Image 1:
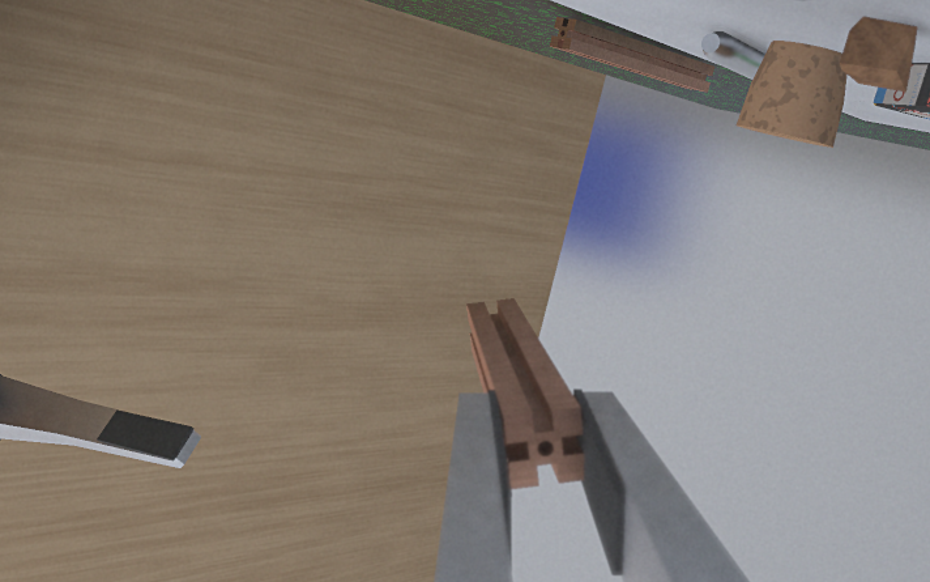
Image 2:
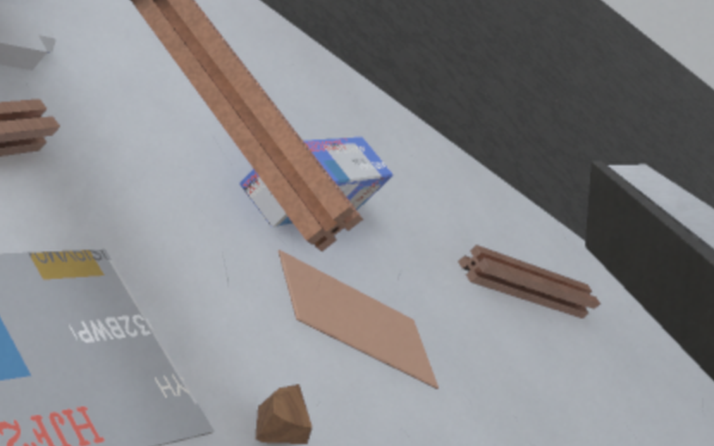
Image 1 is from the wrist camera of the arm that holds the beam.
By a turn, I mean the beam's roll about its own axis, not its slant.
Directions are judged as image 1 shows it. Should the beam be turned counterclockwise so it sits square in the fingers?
No
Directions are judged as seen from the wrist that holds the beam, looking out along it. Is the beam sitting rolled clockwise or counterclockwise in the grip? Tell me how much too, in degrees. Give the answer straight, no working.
Counterclockwise, 6 deg
